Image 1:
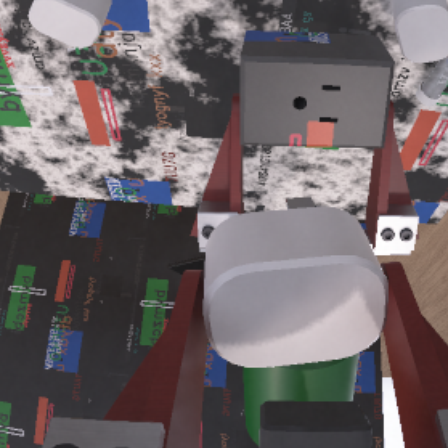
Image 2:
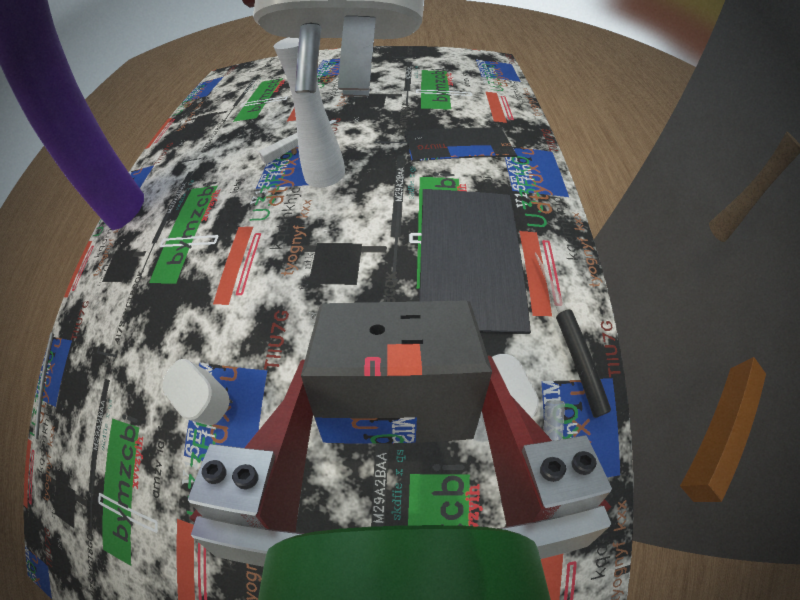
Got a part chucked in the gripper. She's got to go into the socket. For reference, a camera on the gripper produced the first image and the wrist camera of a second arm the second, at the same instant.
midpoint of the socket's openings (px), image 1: [315, 103]
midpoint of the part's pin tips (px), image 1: [279, 223]
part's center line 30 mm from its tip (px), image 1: [293, 291]
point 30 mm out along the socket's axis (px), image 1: [321, 138]
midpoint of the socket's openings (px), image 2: [395, 329]
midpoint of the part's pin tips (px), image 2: [331, 93]
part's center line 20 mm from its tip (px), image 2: [338, 12]
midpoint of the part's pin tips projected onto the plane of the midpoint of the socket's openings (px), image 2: [352, 340]
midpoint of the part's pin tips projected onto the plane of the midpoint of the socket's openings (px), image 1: [278, 115]
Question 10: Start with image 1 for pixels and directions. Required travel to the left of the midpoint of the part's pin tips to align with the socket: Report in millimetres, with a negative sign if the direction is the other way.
-13.9
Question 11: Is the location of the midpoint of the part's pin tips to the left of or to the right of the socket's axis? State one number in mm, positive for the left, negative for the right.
13.9
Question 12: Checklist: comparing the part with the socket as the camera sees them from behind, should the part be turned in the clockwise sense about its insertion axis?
Yes
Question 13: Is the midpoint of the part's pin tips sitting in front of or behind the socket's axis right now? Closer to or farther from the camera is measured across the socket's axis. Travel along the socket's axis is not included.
behind
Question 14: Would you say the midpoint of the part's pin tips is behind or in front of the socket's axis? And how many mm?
behind, 3.4 mm
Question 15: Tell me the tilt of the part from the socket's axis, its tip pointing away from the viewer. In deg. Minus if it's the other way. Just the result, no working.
6
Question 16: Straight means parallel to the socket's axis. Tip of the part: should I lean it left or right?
Right.
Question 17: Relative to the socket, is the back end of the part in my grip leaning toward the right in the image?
Yes
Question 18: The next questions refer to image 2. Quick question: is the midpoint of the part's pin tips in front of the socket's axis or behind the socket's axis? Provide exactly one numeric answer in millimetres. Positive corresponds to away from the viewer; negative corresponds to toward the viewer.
-3.9
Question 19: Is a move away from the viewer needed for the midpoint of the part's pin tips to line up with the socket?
yes
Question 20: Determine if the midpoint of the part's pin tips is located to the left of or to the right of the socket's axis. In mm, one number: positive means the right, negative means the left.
-13.7
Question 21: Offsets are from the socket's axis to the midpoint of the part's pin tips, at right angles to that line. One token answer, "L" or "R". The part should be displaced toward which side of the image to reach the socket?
R
